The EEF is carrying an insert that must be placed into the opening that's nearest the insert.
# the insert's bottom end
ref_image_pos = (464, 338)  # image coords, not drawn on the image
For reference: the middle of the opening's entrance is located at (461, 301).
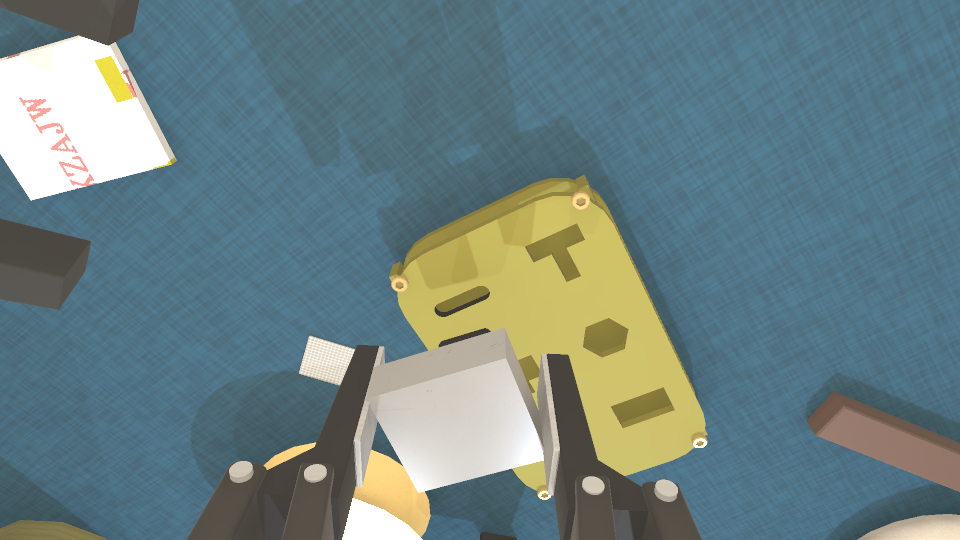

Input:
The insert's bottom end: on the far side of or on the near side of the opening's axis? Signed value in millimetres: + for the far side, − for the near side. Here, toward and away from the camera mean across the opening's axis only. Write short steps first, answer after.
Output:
Tip at (464, 338), opening at (461, 301)
Gap along the axis ≈ 12.1 mm
Pushed straight in, it lands at (466, 316)
Its miss has a component of 14.0 px to the far side
Scale that way ≈ 2.6 px/mm
Offset = 14.0 / 2.6 = 5.4 mm
Answer: 5.4
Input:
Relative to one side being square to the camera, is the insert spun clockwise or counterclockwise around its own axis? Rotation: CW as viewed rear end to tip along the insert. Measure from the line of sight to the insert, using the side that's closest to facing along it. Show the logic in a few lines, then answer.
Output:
Across its tip, its midline runs from (440, 345) to (489, 331)
Square to the camera, that would run from (439, 336) to (490, 339)
So it's rolled about 24° counterclockwise
Answer: Counterclockwise
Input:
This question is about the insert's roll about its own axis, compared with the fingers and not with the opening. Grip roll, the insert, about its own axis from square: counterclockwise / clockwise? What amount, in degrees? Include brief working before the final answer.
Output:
Across its tip, its midline runs from (440, 345) to (489, 331)
Square in the fingers, that would run from (439, 337) to (490, 339)
So it's rolled about 23° counterclockwise
Answer: Counterclockwise, 23°
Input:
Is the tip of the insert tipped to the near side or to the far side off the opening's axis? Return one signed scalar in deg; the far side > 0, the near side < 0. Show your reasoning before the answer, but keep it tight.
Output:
Tip at (464, 338)
30 mm back along its center line: (461, 401)
If it were straight, that would be at (459, 405)
The difference has a component of 4.0 px to the near side
At about 2.87 px/mm, that's 4.0 / 2.87 = 1.4 mm
Its rear end leans asin(1.4 / 30) = 3° that way, so its tip points to the far side
Answer: 3
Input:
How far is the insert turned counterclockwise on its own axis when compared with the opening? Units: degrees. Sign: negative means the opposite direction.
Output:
-8
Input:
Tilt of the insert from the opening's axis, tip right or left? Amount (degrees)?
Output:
Left, 1°
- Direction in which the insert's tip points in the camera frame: [0.01, -0.46, 0.89]
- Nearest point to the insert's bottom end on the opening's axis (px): (459, 323)
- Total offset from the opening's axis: 5.8 mm
